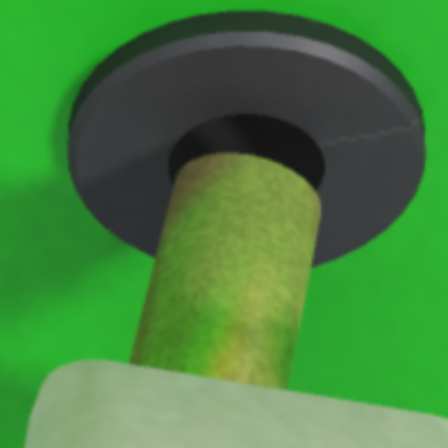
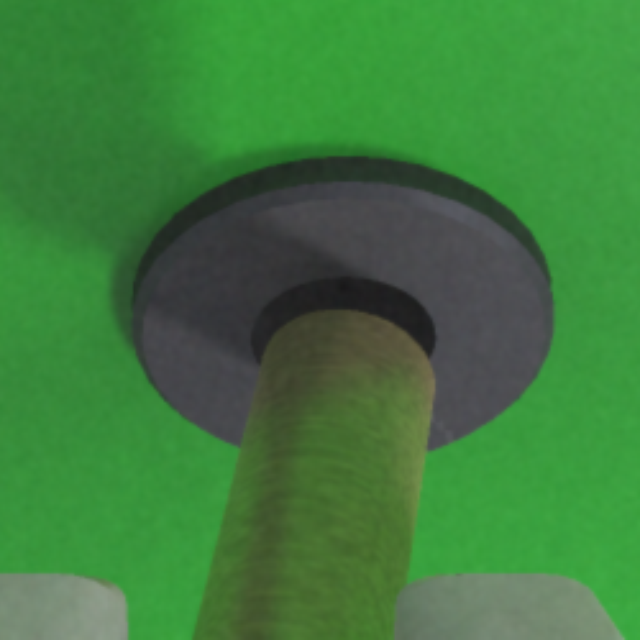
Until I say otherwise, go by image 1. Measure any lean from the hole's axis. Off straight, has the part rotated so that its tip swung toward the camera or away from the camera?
Toward the camera
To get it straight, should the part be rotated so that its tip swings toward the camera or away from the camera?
Away from the camera
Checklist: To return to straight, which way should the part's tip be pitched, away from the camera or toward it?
The tip should be pitched 7° away from the camera.
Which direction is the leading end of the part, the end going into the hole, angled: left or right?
right
